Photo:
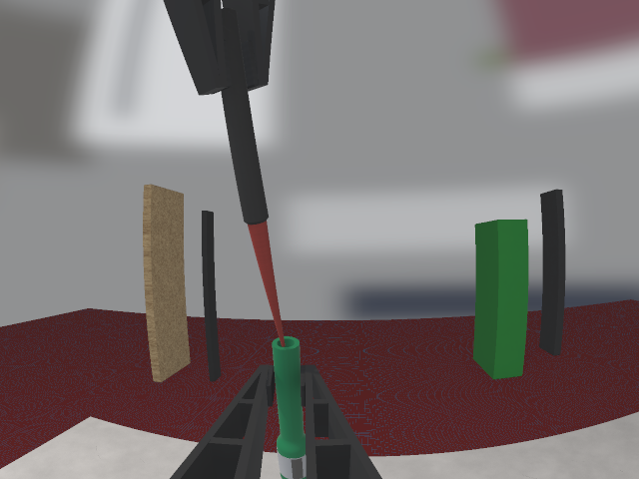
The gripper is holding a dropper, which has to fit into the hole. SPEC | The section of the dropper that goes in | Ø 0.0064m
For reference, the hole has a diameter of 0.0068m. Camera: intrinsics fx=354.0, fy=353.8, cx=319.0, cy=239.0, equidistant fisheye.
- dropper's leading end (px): (283, 345)
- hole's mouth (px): (285, 342)
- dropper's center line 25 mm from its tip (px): (270, 286)
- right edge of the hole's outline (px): (294, 342)
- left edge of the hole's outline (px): (276, 343)
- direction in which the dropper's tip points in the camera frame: [0.14, 0.94, 0.31]
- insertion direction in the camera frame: [0.01, 0.97, 0.23]
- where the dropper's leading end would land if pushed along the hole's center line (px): (283, 348)
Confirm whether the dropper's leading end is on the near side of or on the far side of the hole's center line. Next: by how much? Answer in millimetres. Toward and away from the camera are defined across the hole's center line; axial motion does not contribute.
4 mm to the near side
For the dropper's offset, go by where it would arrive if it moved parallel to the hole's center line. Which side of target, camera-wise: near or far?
Near.
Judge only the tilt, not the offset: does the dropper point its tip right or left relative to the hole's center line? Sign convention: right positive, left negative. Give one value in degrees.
+7.8
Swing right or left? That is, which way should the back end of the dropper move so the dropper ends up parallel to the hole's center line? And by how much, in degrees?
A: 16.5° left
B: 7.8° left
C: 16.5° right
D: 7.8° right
D
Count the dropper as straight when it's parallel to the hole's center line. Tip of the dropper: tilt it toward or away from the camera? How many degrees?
Toward, 3.9°
